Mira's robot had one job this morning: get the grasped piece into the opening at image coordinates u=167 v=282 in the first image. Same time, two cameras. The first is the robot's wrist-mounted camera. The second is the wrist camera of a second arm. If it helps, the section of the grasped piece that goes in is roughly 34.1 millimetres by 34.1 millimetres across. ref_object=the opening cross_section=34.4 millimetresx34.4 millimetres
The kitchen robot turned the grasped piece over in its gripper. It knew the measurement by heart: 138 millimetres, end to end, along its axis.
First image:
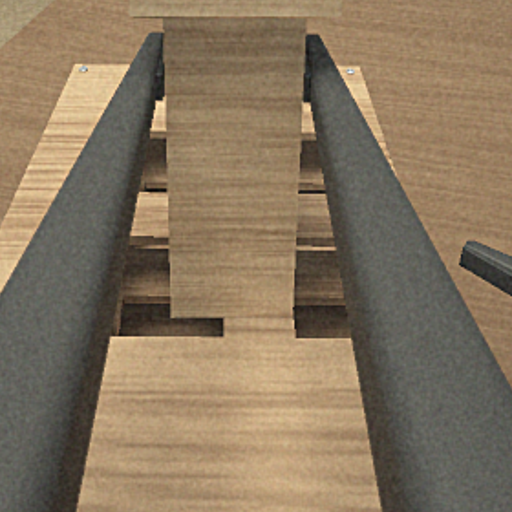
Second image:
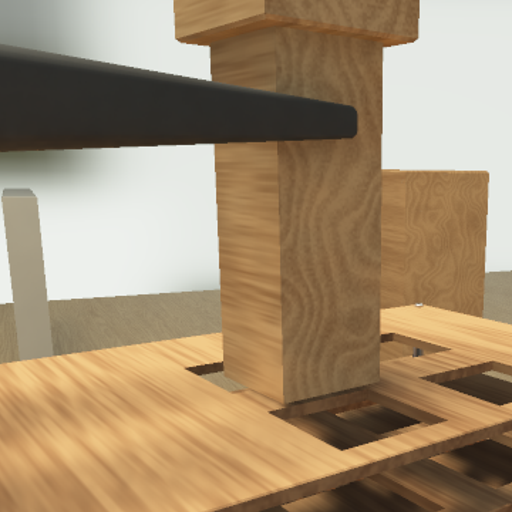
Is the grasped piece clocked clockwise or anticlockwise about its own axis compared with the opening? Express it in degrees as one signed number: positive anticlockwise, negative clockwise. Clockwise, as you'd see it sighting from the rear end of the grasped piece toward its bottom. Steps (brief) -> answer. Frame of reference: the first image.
Across its bottom, its midline runs from (175, 266) to (286, 265)
Matched to the opening, that would run from (175, 265) to (286, 266)
So it's rolled about 1° anticlockwise
Answer: +1
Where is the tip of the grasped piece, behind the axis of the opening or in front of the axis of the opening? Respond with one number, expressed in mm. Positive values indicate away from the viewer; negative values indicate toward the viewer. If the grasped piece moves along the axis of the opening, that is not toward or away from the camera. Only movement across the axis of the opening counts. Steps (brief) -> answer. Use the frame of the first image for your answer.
The first image: bottom at (231, 266), opening at (167, 282)
The second image: bottom at (301, 378), opening at (256, 371)
Let g be the gap along the axis, d the offset away from the first image's camera, and s the offset to the right in the first image
s ≈ 19.2 mm
In the first image it looks 2.5 mm out along the axis: 0.67 g + 0.74 d - 0.05 s = 2.5
In the second image it looks -2.9 mm out along the axis: 0.96 g + 0.14 d - 0.23 s = -2.9
Solving: g = 1.0 mm, d = 3.7 mm
Answer: +3.7
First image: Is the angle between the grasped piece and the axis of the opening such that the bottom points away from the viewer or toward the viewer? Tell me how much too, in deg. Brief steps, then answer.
If it were straight, the grasped piece would be seen about 43° from end-on
It's seen about 43° from end-on
Its rear end leans 43 - 43 = 0°
Answer: 0 degrees
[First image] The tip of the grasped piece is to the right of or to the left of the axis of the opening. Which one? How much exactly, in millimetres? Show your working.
Bottom at (231, 266), opening at (167, 282)
Gap along the axis ≈ 1.0 mm
Pushed straight in, it lands at (231, 268)
Its miss has a component of 63.6 px to the right
Scale that way ≈ 3.31 px/mm
Offset = 63.6 / 3.31 = 19.2 mm
Answer: 19.2 mm right
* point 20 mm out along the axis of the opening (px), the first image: (166, 228)
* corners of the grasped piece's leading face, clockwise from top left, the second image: (224, 376), (315, 358), (379, 381), (283, 403)
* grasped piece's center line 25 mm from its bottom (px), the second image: (299, 298)
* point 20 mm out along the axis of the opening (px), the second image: (254, 309)
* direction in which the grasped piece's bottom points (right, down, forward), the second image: [-0.01, 0.97, 0.24]
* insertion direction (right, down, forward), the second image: [-0.01, 0.97, 0.24]
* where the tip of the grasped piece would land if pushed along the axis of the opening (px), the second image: (301, 382)
